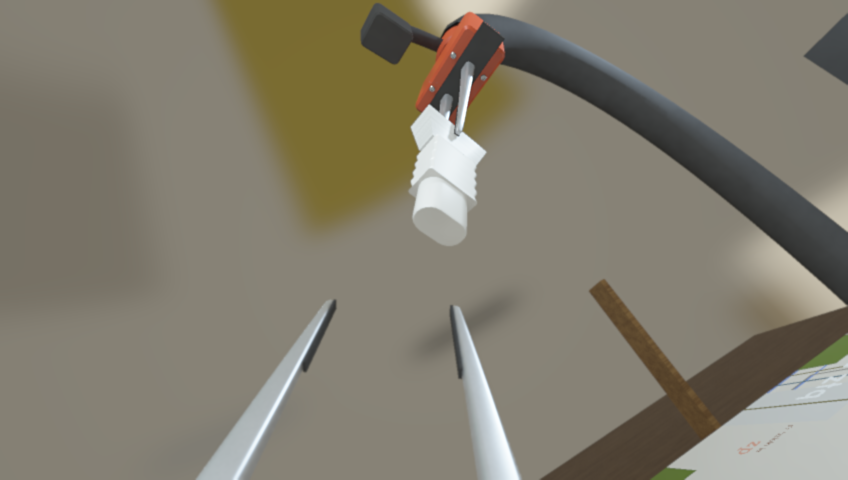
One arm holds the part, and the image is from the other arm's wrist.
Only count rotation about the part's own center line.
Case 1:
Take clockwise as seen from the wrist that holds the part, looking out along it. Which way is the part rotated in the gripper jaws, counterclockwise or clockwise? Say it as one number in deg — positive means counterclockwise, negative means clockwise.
6
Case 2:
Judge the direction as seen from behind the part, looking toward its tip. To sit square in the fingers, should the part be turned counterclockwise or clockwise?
clockwise
